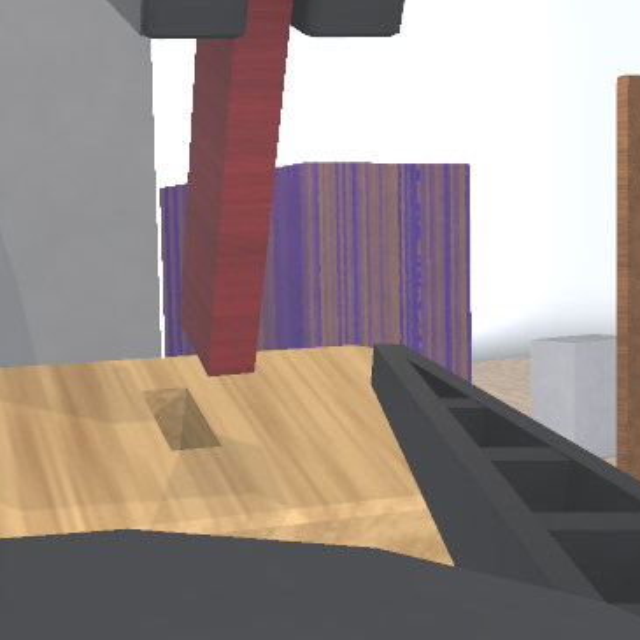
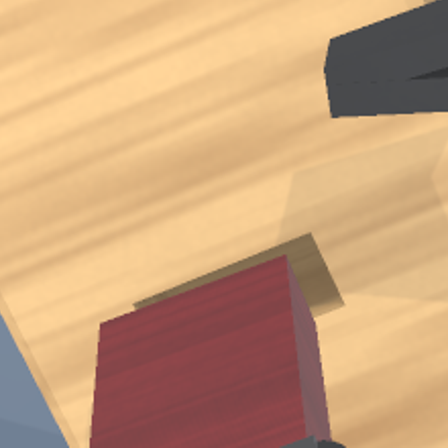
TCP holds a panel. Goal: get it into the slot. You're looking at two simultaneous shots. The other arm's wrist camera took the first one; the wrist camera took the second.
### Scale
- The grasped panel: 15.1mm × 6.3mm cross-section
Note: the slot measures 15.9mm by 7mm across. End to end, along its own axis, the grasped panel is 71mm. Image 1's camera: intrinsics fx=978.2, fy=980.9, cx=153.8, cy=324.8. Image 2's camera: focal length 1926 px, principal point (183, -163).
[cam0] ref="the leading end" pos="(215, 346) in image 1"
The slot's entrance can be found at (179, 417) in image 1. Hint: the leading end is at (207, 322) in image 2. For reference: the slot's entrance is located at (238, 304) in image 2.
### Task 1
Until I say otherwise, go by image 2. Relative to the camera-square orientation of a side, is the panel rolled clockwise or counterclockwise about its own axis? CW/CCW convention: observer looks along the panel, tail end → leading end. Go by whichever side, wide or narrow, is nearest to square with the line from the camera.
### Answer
Counterclockwise
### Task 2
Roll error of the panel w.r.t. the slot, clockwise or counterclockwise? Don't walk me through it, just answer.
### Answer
Clockwise
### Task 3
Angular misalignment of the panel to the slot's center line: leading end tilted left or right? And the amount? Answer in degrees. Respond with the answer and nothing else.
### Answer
Left, 3 degrees
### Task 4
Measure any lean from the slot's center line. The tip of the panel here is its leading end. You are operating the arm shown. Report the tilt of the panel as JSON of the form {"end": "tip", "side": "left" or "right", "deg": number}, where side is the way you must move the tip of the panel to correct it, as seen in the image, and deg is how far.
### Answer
{"end": "tip", "side": "right", "deg": 3}
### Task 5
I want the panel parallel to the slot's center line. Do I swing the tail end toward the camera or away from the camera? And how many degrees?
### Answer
Toward, 1 degree
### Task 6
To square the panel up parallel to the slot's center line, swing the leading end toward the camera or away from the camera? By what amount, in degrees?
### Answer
Away, 1 degree
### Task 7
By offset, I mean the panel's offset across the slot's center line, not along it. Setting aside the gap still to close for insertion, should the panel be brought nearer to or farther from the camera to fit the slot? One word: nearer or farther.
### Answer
farther
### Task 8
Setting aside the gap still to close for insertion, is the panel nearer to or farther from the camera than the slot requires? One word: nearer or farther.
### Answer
nearer
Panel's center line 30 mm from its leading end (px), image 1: (232, 130)
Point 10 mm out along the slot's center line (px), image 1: (185, 353)
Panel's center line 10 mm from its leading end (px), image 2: (209, 392)
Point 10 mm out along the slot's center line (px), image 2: (235, 364)
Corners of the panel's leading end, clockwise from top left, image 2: (99, 322), (285, 252), (315, 322), (131, 390)
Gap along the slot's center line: 10.5 mm
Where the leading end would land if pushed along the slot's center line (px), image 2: (213, 261)
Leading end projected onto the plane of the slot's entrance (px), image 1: (207, 413)
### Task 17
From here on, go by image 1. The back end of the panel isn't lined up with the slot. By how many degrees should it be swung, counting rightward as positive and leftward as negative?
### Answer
+2°
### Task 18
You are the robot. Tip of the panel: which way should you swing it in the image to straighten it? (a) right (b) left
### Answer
b
